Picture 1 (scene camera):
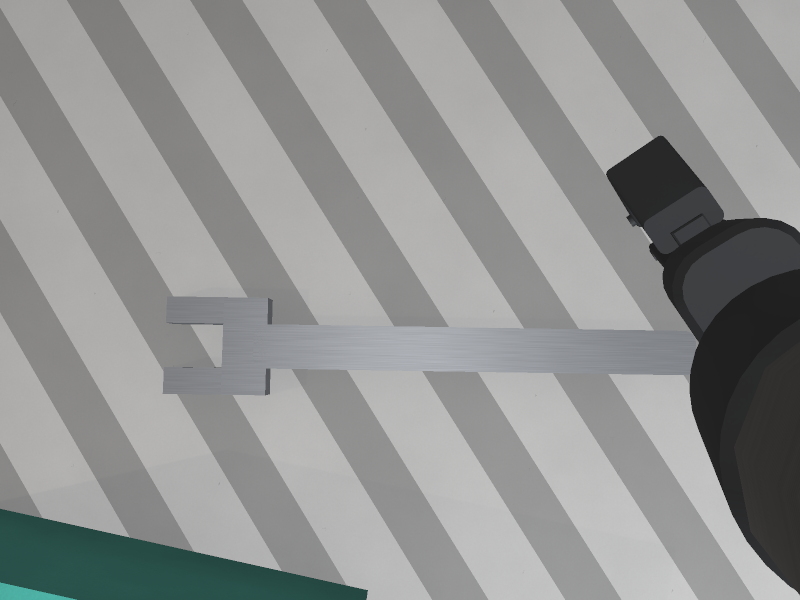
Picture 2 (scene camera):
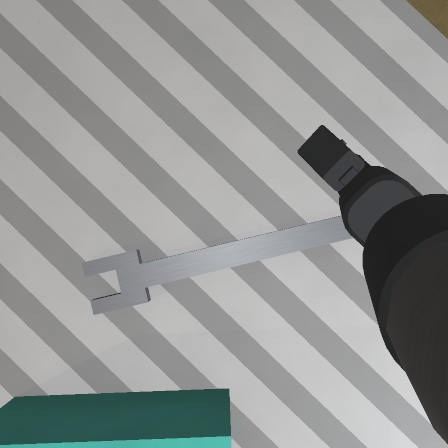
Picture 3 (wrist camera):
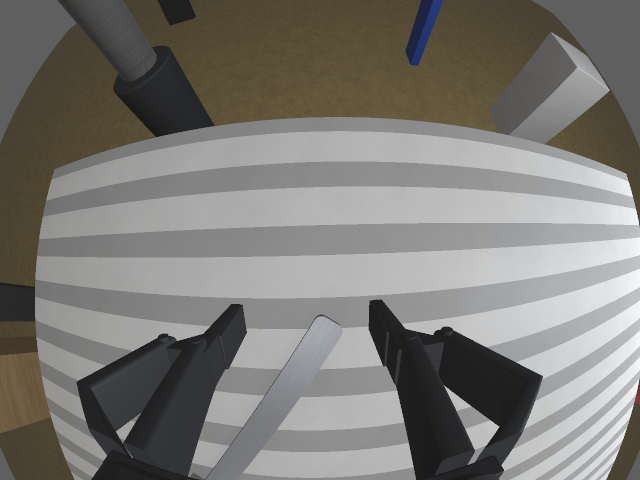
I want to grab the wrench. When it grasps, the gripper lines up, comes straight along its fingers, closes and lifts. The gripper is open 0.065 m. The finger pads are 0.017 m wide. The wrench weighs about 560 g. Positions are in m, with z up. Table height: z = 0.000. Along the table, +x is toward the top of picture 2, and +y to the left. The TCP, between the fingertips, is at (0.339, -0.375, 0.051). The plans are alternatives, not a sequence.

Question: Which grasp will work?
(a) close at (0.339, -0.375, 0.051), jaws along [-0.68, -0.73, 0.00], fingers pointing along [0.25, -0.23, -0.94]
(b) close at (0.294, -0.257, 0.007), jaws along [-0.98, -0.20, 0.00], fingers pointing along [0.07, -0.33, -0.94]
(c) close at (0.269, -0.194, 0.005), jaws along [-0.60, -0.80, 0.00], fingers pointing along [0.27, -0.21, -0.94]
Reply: (b)

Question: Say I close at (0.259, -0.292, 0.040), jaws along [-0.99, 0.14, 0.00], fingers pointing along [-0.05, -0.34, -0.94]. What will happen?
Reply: The fingers miss it, and close on air.

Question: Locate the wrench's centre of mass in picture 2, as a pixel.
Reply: (217, 257)

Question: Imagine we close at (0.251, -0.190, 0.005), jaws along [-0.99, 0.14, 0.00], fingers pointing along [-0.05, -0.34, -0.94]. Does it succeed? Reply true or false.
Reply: false
